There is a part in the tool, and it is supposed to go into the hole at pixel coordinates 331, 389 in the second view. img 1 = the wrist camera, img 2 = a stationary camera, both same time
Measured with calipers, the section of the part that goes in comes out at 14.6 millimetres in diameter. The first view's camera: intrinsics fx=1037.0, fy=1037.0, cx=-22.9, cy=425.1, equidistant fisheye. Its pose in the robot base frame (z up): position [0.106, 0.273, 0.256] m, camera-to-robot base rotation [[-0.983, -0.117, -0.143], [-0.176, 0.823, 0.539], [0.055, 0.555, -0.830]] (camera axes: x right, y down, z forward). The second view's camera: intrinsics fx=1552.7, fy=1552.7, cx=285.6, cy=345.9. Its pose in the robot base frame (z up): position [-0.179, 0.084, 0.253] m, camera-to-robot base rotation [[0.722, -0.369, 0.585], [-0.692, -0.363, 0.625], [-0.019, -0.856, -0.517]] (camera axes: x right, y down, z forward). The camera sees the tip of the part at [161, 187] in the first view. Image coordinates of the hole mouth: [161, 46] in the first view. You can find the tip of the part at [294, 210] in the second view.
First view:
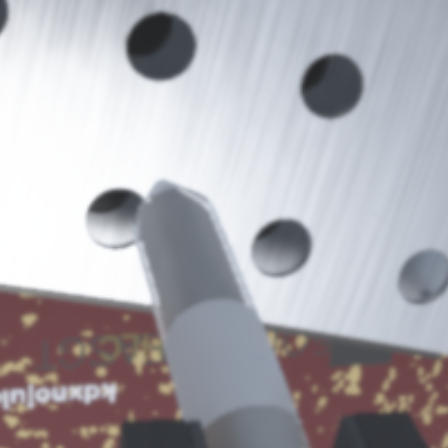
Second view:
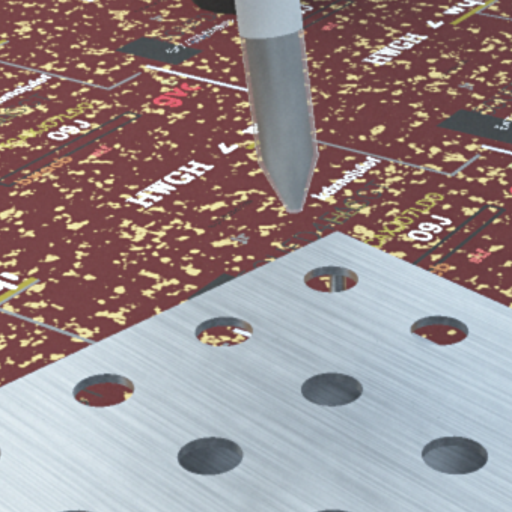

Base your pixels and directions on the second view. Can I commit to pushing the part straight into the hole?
Not yet. Tilt the part's back end 6° right and 6° to the near side, pivoting on its tip. Shift the part 9 mm right and 16 mm to the near side. Then slide it straight in.
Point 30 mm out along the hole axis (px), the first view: [196, 84]
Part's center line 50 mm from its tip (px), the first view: [223, 366]
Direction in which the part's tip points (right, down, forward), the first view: [-0.03, -0.67, 0.74]
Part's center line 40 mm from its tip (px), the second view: [273, 48]
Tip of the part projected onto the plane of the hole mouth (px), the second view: [297, 356]
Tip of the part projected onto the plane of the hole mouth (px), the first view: [120, 119]
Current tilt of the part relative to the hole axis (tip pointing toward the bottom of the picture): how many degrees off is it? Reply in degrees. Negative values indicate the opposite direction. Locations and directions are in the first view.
-9
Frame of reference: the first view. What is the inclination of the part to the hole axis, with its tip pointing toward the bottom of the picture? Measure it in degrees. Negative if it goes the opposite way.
-9
